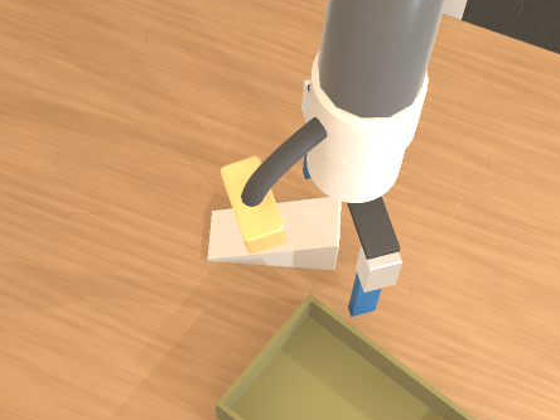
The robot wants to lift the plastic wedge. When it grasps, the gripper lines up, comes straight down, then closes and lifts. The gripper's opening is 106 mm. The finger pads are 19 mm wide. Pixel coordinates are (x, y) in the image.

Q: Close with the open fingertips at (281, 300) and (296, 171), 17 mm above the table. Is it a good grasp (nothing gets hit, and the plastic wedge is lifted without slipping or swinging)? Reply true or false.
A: true
